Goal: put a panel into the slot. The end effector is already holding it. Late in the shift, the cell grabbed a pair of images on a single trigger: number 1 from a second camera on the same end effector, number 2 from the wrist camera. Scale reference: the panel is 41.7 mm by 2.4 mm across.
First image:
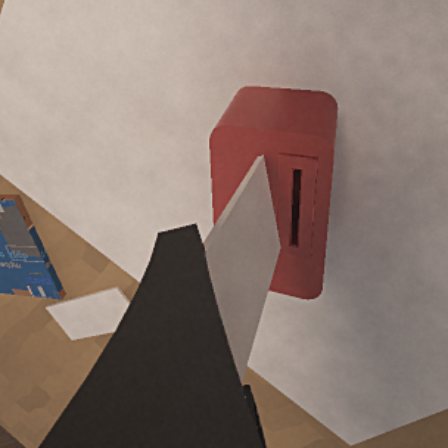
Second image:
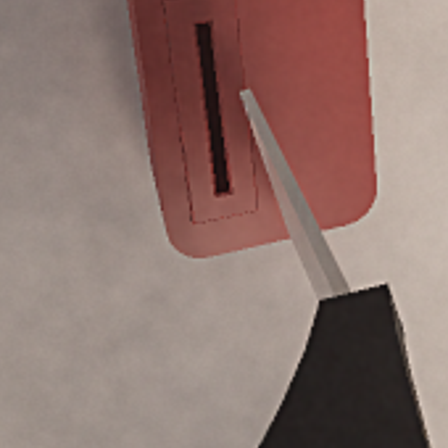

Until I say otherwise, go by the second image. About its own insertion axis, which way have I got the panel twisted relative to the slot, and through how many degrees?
Counterclockwise, through 13 degrees.

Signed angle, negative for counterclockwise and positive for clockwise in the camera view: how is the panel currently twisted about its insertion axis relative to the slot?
-13°

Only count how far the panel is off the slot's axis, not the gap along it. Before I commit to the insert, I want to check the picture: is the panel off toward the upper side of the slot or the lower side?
It's off toward the lower side in the picture.

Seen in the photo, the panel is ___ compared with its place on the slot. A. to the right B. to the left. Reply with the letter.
A

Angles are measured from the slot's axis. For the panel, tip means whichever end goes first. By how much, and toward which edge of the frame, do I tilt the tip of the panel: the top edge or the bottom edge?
13° toward the bottom edge
